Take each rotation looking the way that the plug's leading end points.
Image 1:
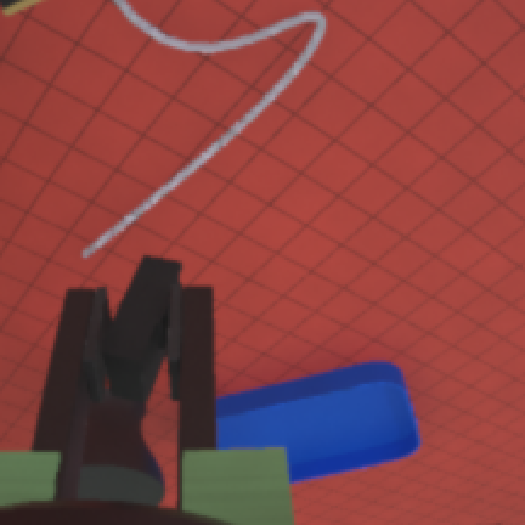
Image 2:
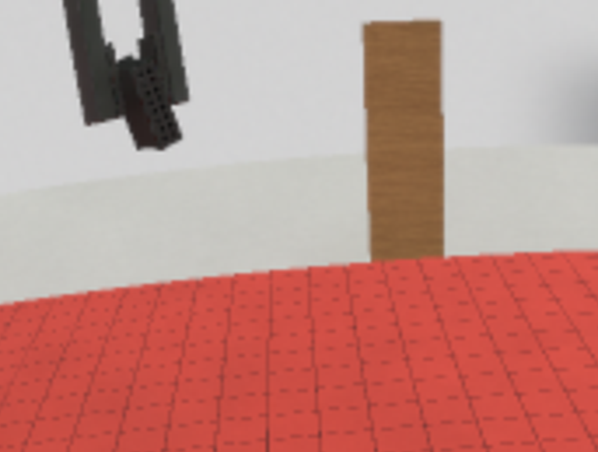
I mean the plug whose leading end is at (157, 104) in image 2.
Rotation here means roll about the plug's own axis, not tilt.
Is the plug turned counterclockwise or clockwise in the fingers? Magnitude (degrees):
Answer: 16° clockwise
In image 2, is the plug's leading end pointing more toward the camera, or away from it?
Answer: toward
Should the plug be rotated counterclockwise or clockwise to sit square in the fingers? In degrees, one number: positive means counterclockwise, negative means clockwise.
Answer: 16
